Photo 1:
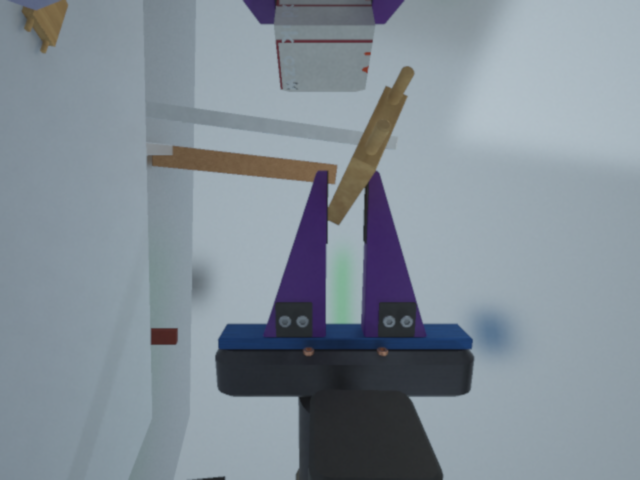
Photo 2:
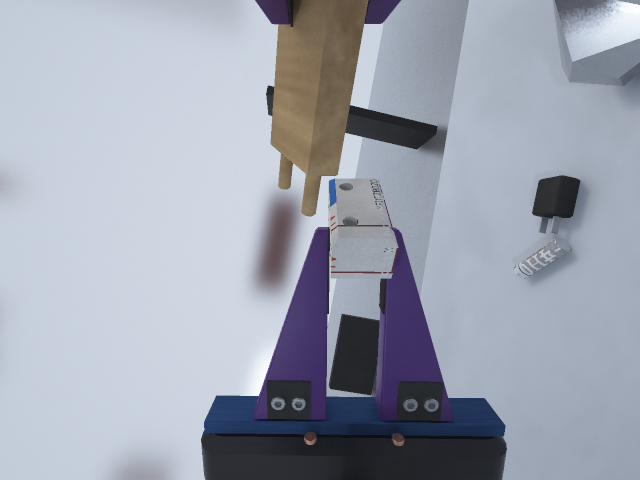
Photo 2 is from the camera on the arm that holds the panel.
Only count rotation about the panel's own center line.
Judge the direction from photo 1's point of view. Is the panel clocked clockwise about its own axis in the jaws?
Yes
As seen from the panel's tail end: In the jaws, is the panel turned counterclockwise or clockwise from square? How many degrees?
24° counterclockwise
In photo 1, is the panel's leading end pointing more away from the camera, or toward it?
Toward
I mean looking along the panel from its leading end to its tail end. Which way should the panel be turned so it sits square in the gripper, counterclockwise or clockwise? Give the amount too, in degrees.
24° counterclockwise
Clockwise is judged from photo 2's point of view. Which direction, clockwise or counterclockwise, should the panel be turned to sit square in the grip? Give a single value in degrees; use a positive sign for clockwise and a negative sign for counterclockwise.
24
